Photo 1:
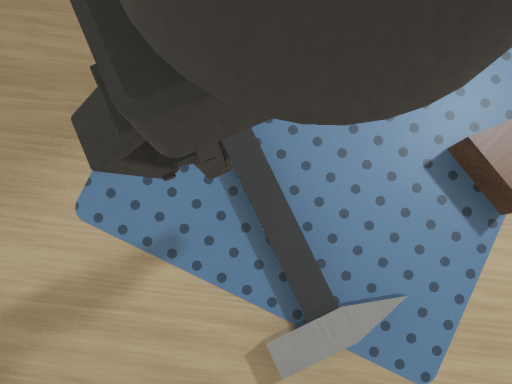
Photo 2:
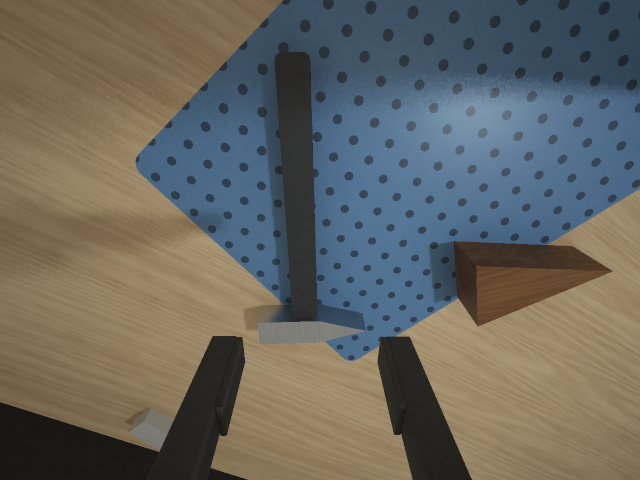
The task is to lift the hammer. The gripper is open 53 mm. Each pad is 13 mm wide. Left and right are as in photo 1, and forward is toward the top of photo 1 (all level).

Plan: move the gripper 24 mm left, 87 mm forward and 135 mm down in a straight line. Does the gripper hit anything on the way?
No
